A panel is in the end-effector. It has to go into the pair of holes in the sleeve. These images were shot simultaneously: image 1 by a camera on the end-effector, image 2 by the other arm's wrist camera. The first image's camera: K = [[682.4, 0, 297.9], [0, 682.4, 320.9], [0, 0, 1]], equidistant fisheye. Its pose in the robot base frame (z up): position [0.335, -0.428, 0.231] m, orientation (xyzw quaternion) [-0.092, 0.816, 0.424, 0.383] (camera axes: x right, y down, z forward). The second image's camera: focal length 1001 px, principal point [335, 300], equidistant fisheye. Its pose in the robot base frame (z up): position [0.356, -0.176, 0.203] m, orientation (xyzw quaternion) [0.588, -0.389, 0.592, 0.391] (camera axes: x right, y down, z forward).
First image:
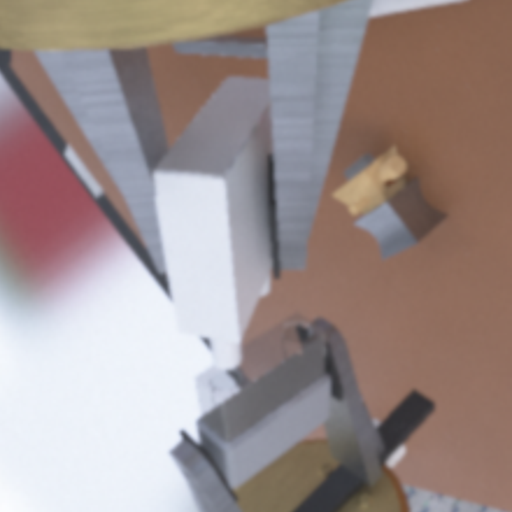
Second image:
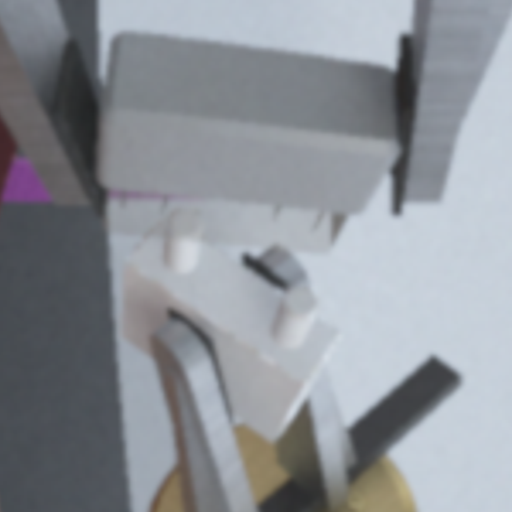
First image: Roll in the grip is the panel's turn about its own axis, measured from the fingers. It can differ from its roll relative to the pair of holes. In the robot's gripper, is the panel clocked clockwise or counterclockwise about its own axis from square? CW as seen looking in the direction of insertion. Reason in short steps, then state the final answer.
Across its tip, its midline runs from [230, 321] to [255, 325]
Square in the fingers, that would run from [229, 323] to [256, 323]
So it's rolled about 14° clockwise
So: Clockwise
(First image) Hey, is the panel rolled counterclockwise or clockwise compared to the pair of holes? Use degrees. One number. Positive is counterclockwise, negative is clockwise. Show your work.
Across its tip, its midline runs from [230, 321] to [255, 325]
Matched to the pair of holes, that would run from [234, 317] to [251, 330]
So it's rolled about 33° counterclockwise
So: +33
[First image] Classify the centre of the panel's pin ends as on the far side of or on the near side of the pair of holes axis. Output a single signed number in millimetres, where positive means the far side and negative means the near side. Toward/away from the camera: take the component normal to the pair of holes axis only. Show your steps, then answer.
The first image: tip at [243, 323], pair of holes at [261, 354]
The second image: tip at [243, 261], pair of holes at [219, 211]
Let g be the gap along the axis, d the offset away from the first image's camera, and s the offset to the right in the first image
s ≈ -3.7 mm
In the first image it looks 6.8 mm out along the axis: 0.72 g + 0.69 d + 0.01 s = 6.8
In the second image it looks 6.5 mm out along the axis: 0.48 g - 0.57 d + 0.67 s = 6.5
Solving: g = 13.6 mm, d = -4.3 mm
So: -4.3
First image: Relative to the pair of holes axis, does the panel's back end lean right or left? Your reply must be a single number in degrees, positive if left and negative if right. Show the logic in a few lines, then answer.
Tip at [243, 323]
30 mm back along its center line: [232, 207]
If it were straight, that would be at [233, 204]
The difference has a component of 1.1 px left
At about 5.32 px/mm, that's 1.1 / 5.32 = 0.2 mm
Its back end leans asin(0.2 / 30) = 0° that way
So: 0
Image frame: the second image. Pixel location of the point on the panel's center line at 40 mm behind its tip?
[217, 352]
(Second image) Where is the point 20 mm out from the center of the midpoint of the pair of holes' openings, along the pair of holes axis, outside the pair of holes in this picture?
[203, 268]
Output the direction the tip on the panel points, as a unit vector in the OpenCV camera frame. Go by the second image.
[0.21, -0.41, -0.89]
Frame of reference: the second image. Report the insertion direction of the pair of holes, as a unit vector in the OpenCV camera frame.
[0.24, -0.38, -0.89]
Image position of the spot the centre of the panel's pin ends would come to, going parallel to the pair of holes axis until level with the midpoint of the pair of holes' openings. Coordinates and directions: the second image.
[257, 222]
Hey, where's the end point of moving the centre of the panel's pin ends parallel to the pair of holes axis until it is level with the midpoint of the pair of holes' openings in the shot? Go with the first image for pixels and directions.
[246, 368]
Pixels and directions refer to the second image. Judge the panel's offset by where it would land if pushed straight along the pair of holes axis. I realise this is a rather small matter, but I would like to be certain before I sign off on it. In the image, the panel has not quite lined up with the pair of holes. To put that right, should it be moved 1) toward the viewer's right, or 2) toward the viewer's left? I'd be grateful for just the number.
2
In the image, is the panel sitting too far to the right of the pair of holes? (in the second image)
Yes
